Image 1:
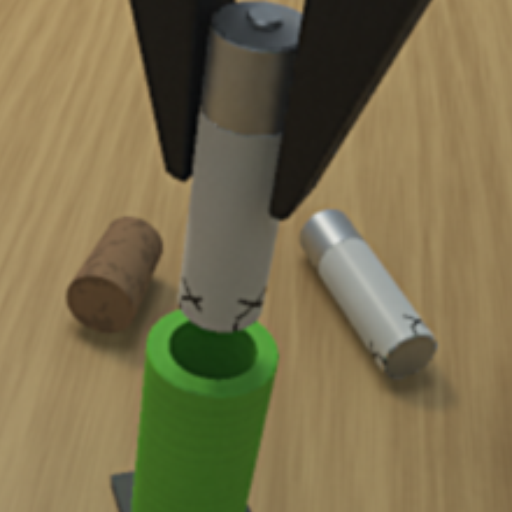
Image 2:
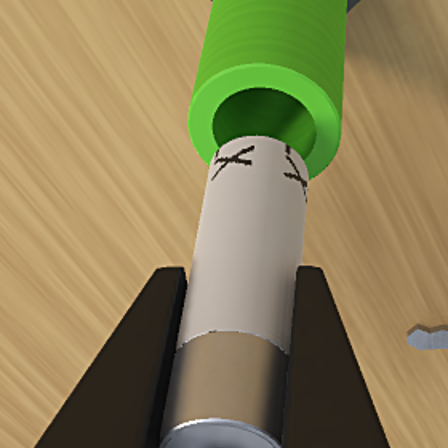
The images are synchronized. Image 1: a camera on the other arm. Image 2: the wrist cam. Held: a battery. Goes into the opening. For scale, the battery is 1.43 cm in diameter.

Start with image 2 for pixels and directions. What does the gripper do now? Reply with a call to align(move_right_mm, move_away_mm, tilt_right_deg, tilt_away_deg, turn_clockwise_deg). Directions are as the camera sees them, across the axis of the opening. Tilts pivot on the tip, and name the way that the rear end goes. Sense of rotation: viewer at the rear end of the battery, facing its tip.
align(-0.1, 0.0, 0, 0, 0)
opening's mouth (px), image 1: (213, 347)
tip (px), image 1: (220, 304)
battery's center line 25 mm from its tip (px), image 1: (239, 179)
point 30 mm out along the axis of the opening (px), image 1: (234, 207)
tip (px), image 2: (259, 174)
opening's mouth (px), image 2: (264, 131)
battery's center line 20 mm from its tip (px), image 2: (246, 270)
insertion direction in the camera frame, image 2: [0.00, -0.73, 0.68]
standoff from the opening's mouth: 10.1 mm
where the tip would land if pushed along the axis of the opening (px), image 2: (264, 131)
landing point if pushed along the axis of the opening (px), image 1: (213, 348)
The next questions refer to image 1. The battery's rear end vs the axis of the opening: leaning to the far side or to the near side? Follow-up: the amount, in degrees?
0°
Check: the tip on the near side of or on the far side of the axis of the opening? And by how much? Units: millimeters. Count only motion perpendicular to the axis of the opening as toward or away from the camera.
near side, 0.1 mm
